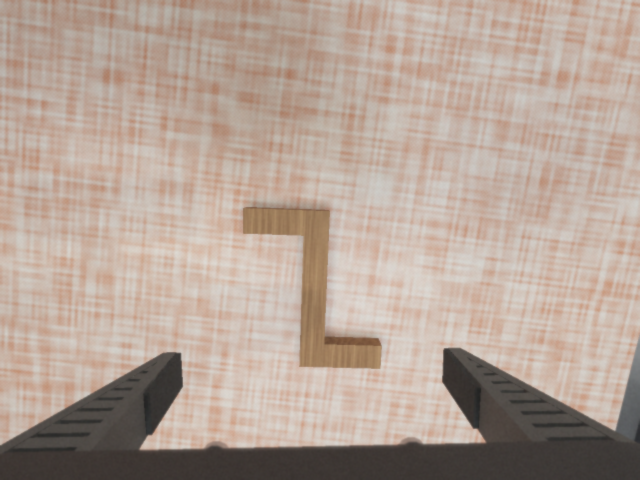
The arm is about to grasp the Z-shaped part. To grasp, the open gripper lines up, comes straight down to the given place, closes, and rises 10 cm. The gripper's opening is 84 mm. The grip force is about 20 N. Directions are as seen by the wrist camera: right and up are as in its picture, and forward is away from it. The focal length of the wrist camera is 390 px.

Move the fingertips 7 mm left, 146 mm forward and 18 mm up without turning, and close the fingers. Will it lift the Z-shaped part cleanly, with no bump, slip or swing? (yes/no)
no
